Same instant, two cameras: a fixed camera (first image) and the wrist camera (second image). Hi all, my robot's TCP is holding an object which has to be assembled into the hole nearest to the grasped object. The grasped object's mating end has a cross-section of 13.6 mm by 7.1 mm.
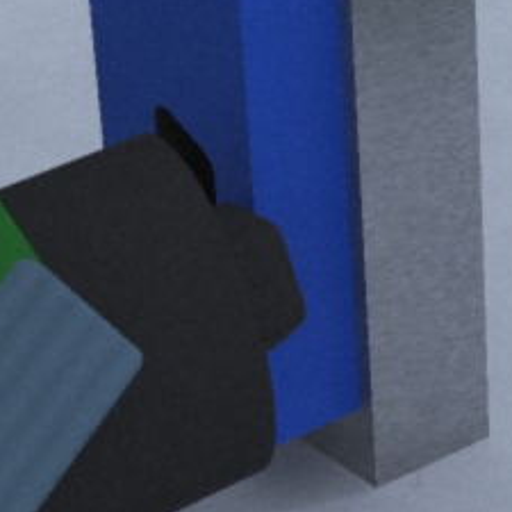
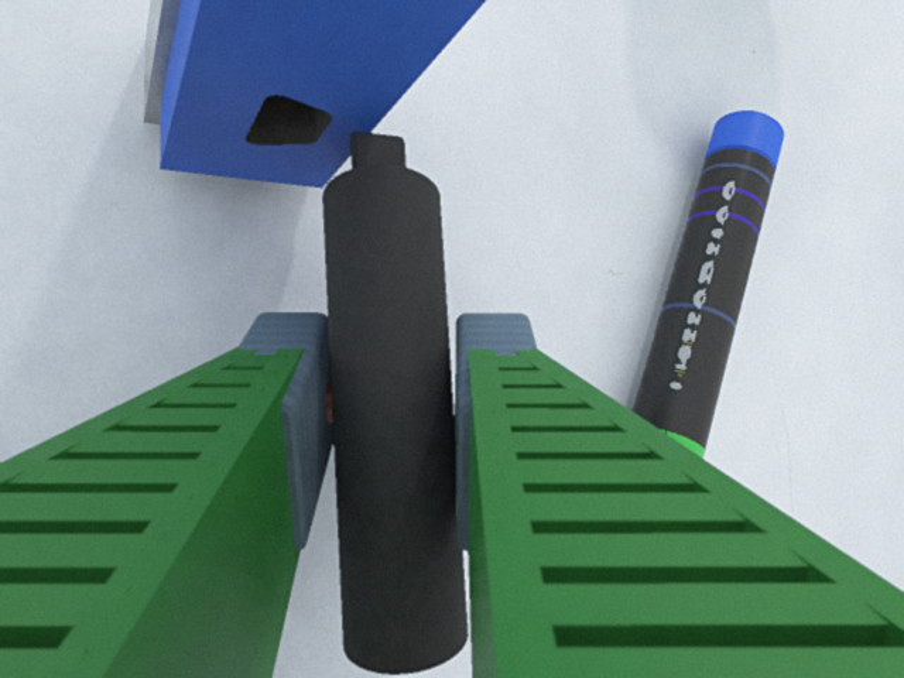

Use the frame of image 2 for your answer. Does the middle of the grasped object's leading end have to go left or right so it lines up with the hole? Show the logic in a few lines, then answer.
Tip at [379, 148], hole at [290, 125]
Gap along the axis ≈ 0.3 mm
Pushed straight in, it lands at [379, 146]
Its miss has a component of 89.0 px right
Scale that way ≈ 7.63 px/mm
Offset = 89.0 / 7.63 = 11.7 mm
=> Left
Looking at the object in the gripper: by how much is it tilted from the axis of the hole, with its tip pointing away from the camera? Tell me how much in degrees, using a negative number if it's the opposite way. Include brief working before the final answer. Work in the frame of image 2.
Tip at [379, 148]
50 mm back along its center line: [399, 518]
If it were straight, that would be at [388, 519]
The difference has a component of 1.0 px away from the camera
At about 0.95 px/mm, that's 1.0 / 0.95 = 1.1 mm
Its back end leans asin(1.1 / 50) = 1° that way, so its tip points toward the camera
=> -1
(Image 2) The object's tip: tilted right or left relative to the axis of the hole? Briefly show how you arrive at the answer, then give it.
Tip at [379, 148]
50 mm back along its center line: [399, 518]
If it were straight, that would be at [388, 519]
The difference has a component of 11.7 px right
At about 7.72 px/mm, that's 11.7 / 7.72 = 1.5 mm
Its back end leans asin(1.5 / 50) = 2° that way, so its tip points left
=> Left
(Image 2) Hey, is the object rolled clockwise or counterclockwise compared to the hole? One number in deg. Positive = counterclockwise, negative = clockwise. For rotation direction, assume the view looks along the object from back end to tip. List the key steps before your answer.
Across its tip, its midline runs from [354, 149] to [403, 147]
Matched to the hole, that would run from [356, 146] to [402, 151]
So it's rolled about 23° counterclockwise
=> 23
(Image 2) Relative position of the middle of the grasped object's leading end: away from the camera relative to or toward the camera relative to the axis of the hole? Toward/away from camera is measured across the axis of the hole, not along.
Away
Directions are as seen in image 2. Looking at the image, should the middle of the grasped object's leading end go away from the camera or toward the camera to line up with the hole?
Toward
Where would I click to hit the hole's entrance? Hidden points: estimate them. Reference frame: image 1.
[187, 195]
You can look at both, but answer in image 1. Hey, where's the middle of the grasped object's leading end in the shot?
[272, 272]
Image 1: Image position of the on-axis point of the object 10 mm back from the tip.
[178, 313]
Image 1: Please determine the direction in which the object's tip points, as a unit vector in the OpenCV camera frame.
[0.75, -0.32, 0.57]
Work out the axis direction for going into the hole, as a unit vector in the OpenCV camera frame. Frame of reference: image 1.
[0.77, -0.30, 0.56]
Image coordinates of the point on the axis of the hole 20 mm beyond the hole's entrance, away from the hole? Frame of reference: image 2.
[291, 279]
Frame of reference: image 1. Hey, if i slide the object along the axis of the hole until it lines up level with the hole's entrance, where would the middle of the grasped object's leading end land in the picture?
[275, 271]
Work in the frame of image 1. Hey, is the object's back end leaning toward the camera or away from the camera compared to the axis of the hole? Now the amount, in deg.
Toward, 1 degree
